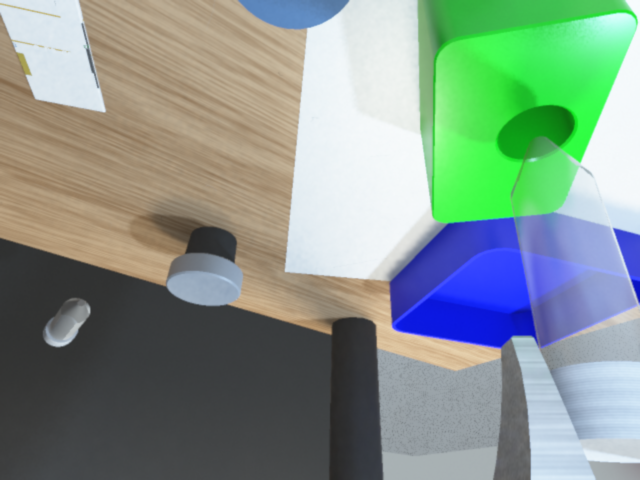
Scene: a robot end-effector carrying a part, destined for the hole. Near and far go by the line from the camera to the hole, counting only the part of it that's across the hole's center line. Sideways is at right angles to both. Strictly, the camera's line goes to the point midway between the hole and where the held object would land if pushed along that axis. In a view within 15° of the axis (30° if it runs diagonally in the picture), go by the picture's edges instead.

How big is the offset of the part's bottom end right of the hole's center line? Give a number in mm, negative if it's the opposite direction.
+0.2
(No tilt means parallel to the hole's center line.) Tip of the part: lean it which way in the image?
Left
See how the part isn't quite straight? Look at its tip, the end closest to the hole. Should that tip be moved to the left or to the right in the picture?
Left
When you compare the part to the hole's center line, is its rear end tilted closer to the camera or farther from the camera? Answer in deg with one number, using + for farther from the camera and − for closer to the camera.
-2
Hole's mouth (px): (535, 135)
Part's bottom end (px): (538, 143)
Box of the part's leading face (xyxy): [529, 136, 548, 149]
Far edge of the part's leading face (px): (540, 148)
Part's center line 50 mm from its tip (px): (575, 283)
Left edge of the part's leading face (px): (529, 146)
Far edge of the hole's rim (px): (543, 157)
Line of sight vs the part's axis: 46°
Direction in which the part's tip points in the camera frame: [0.10, -0.83, 0.55]
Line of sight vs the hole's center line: 47°
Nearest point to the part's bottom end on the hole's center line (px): (538, 142)
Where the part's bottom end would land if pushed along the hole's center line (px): (536, 135)
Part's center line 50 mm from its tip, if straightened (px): (588, 284)
